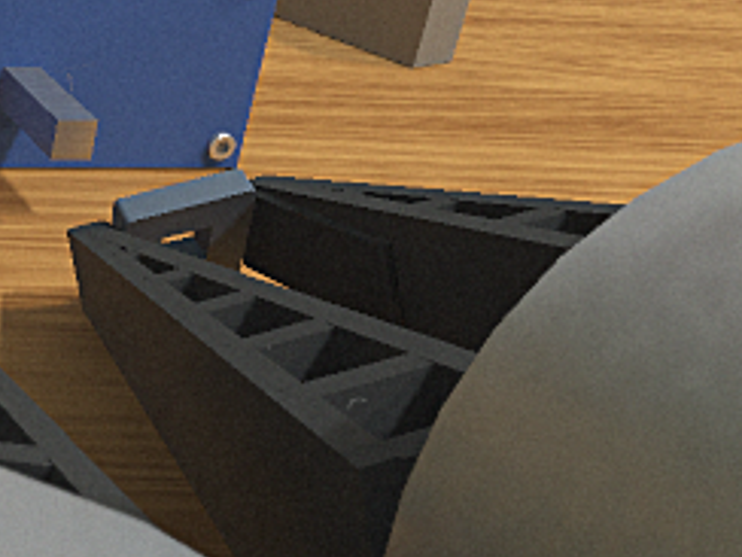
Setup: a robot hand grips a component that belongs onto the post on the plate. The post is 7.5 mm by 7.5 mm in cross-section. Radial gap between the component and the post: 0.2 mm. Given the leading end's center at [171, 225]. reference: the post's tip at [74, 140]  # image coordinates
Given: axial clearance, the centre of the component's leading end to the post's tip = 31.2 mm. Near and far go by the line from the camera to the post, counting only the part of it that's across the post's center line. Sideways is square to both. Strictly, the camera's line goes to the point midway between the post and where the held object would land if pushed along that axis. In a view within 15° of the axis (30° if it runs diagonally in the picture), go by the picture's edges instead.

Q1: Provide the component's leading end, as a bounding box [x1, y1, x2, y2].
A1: [104, 165, 242, 281]

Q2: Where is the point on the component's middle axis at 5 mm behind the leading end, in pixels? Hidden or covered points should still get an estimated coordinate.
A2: [185, 248]

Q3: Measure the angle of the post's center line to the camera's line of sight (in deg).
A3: 33

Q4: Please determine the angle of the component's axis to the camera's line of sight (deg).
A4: 56

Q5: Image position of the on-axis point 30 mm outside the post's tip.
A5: [149, 213]

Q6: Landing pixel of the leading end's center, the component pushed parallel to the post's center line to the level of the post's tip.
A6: [91, 147]

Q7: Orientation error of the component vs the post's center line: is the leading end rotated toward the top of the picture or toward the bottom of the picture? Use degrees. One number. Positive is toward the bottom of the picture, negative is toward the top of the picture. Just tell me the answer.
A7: -13

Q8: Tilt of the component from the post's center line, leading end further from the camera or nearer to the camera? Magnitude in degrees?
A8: 17° nearer

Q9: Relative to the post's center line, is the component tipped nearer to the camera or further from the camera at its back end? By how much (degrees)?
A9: 17° further

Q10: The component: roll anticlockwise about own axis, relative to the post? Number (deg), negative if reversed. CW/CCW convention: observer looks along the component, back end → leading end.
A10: 16

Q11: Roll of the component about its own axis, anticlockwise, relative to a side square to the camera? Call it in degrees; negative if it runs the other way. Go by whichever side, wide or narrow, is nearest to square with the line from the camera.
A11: -23

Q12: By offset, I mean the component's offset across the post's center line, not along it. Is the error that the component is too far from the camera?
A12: Yes

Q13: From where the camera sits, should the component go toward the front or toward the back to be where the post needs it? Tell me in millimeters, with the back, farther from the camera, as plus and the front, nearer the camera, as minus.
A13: -3.6 mm
